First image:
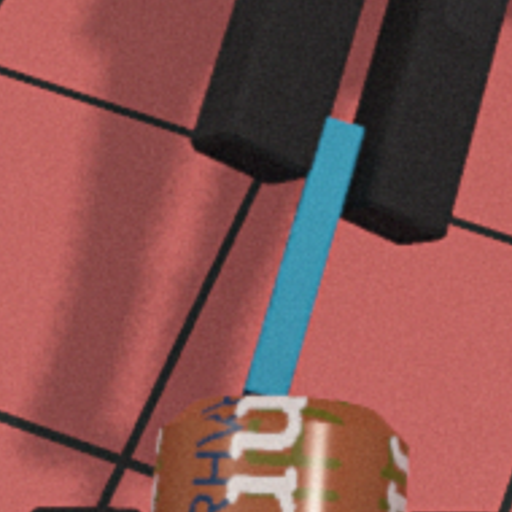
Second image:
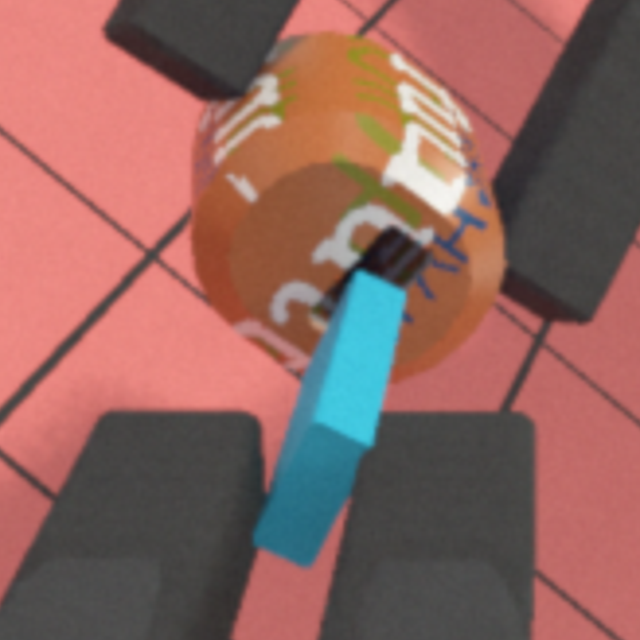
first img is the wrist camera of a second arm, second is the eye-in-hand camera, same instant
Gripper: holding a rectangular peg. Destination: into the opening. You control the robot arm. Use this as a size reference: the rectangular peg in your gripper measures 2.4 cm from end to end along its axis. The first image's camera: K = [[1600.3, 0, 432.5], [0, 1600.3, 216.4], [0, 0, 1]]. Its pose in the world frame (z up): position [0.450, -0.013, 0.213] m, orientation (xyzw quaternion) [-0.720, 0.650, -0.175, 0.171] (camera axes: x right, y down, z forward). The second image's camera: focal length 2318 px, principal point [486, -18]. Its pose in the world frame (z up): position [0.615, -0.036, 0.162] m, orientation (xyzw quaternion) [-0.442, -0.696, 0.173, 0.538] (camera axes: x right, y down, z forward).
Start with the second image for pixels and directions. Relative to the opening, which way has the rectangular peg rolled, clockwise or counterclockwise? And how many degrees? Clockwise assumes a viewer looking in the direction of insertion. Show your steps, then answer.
Across its tip, its midline runs from [329, 322] to [380, 346]
Matched to the opening, that would run from [333, 316] to [376, 352]
So it's rolled about 14° counterclockwise
Final answer: Counterclockwise, 14 degrees
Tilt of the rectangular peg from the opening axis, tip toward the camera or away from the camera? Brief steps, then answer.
Tip at [355, 334]
20 mm back along its center line: [319, 465]
If it were straight, that would be at [377, 513]
The difference has a component of 51.5 px toward the camera
At about 16.37 px/mm, that's 51.5 / 16.37 = 3.1 mm
Its tail end leans asin(3.1 / 20) = 9° that way, so its tip points away from the camera
Final answer: Away
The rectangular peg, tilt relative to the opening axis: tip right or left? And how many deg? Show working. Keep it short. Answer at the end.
Tip at [355, 334]
20 mm back along its center line: [319, 465]
If it were straight, that would be at [377, 513]
The difference has a component of 51.0 px left
At about 19.06 px/mm, that's 51.0 / 19.06 = 2.7 mm
Its tail end leans asin(2.7 / 20) = 8° that way, so its tip points right
Final answer: Right, 8 degrees
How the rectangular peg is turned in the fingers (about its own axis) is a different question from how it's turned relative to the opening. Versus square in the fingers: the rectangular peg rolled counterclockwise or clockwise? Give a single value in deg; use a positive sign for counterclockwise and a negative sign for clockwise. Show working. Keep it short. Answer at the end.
Across its tip, its midline runs from [329, 322] to [380, 346]
Square in the fingers, that would run from [327, 334] to [383, 334]
So it's rolled about 27° clockwise
Final answer: -27
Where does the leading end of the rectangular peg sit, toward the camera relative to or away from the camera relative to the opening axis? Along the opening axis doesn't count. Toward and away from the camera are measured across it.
Away
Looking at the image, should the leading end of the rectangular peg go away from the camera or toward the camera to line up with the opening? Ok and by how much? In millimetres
Toward, 2.3 mm
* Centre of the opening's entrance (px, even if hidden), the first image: [264, 413]
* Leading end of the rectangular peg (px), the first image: [262, 401]
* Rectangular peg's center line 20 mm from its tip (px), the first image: [327, 177]
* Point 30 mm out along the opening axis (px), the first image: [291, 68]
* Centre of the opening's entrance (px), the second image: [372, 287]
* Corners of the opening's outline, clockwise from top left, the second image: [390, 223], [438, 258], [354, 350], [305, 316]
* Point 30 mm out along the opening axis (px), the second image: [412, 564]
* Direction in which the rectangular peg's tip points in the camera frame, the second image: [0.04, -0.20, 0.98]
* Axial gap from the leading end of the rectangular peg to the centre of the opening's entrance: 1.4 mm
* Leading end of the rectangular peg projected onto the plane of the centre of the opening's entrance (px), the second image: [353, 323]
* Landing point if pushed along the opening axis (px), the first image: [260, 419]
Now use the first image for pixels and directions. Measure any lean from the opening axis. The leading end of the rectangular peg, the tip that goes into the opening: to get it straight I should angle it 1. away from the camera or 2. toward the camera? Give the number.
2
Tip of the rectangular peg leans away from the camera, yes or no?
Yes
